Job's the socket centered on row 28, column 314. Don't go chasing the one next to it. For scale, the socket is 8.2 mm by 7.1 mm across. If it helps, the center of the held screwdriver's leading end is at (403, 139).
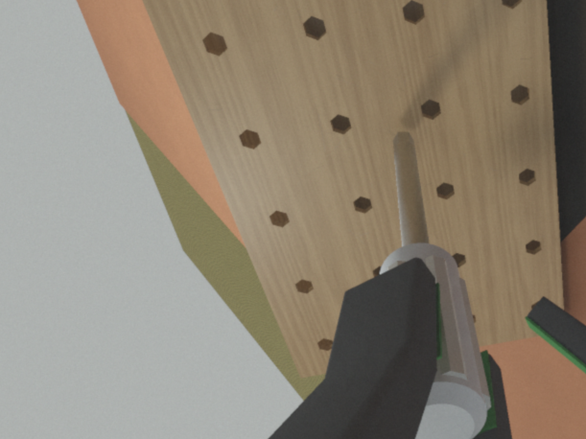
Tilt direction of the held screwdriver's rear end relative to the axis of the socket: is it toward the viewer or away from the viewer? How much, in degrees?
0 degrees
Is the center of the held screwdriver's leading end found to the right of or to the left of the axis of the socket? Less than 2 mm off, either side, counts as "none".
right
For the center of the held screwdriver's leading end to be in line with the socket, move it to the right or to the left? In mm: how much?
33.3 mm left
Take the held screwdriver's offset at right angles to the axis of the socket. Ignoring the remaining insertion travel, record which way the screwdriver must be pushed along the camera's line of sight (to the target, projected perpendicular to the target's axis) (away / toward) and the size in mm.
Toward, 33.4 mm
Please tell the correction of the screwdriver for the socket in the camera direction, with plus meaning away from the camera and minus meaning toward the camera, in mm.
-33.4 mm
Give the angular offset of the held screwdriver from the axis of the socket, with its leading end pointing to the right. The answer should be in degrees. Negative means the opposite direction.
-1
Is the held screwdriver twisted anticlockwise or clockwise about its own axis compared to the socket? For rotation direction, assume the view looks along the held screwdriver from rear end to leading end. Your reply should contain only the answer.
anticlockwise
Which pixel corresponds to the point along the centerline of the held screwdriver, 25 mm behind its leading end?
(406, 170)
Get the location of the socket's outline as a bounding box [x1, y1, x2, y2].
[303, 16, 326, 40]
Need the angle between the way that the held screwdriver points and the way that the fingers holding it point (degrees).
4
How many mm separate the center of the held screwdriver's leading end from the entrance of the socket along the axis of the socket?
7.2 mm
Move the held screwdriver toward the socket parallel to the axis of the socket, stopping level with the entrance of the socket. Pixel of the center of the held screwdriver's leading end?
(402, 132)
